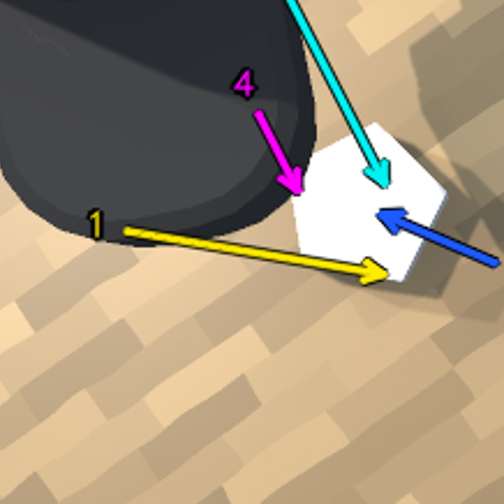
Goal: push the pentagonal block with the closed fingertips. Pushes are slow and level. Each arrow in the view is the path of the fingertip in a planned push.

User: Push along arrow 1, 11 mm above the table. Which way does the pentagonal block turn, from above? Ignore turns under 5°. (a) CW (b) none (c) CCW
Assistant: c
